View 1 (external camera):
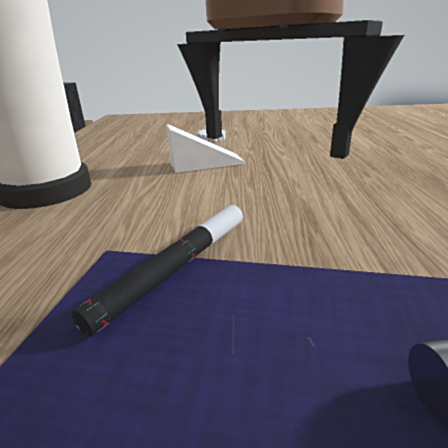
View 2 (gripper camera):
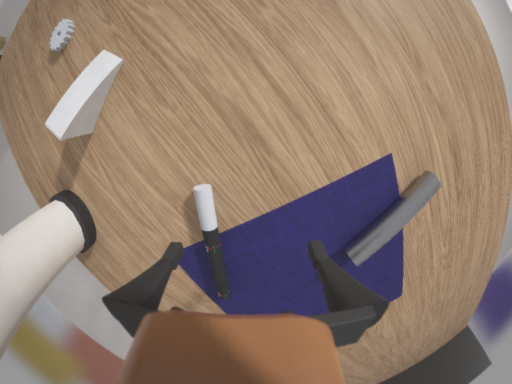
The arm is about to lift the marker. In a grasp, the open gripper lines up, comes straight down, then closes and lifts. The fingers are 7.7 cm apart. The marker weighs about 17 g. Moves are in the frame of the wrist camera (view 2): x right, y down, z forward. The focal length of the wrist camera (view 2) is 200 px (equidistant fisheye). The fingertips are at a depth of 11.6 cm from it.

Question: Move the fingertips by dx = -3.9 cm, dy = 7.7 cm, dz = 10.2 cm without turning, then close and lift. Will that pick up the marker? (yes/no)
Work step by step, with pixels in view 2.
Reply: Open fingertips: (187, 282) and (249, 285)
Their height above the table: 0.6 cm
Way in: clear.
The fingers overlap it by 1.0 cm from their tips.
Width at the pads: 1.5 cm
Once gripped, the pads press on it head-on.
Weight: about 17 g
Center of mass: (214, 250), 5.4 cm horizontally from the middle of where it's gripped
The pads can hold that.
Answer: yes

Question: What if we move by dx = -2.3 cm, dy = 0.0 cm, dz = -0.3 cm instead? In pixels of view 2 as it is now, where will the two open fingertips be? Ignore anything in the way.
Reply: (149, 245) and (270, 248)

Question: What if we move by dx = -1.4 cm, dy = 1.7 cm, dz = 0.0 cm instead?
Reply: (166, 269) and (284, 272)

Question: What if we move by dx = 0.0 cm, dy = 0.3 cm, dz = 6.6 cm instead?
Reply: (207, 231) and (289, 230)

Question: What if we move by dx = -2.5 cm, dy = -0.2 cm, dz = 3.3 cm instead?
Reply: (169, 231) and (265, 232)
